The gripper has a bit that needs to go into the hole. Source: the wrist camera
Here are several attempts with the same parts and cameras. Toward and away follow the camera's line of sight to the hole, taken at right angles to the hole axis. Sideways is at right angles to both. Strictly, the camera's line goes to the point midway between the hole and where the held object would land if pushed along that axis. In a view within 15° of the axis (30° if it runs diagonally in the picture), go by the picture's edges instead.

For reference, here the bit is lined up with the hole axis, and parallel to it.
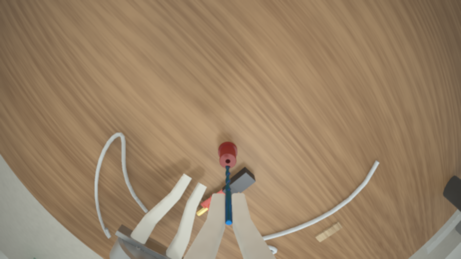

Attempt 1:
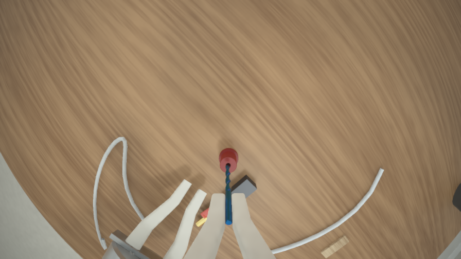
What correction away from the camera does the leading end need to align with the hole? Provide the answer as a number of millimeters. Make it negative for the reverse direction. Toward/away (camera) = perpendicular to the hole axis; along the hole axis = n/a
+1.4

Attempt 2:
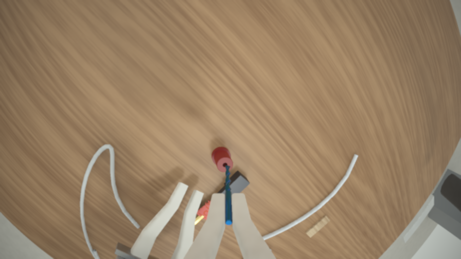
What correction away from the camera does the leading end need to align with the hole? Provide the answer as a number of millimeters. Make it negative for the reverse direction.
+3.6

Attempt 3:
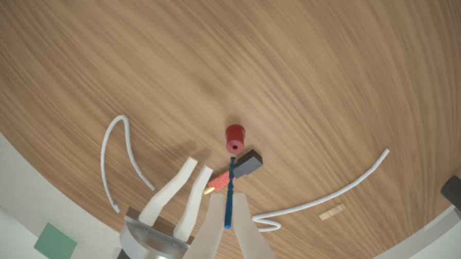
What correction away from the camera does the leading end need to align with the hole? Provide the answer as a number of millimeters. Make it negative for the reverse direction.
-3.8

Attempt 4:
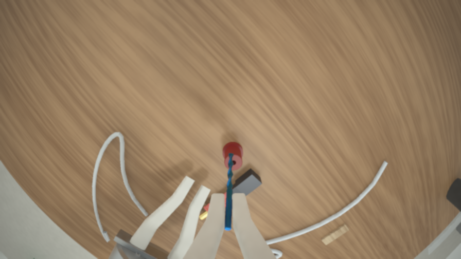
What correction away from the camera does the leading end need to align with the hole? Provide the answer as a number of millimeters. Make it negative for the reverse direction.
+9.0

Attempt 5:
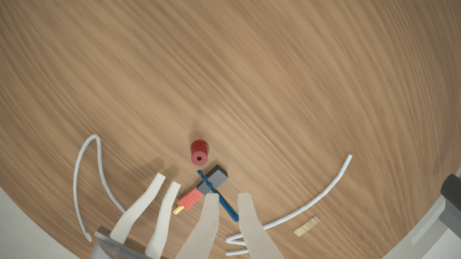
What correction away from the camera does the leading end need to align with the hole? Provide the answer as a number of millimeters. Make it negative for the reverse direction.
-2.6

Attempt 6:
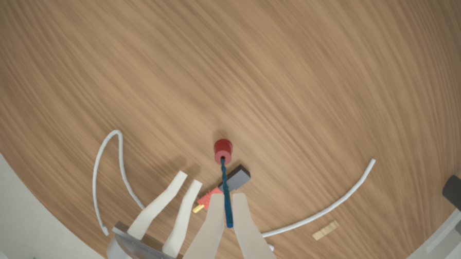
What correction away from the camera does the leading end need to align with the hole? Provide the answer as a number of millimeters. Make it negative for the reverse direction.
+5.0

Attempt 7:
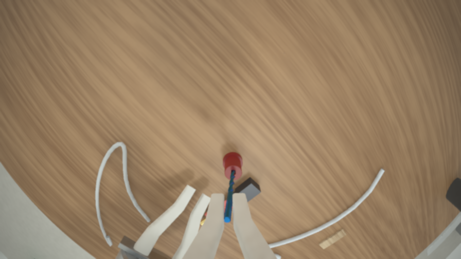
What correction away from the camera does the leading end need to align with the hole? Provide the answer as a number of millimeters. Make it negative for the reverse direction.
+2.7
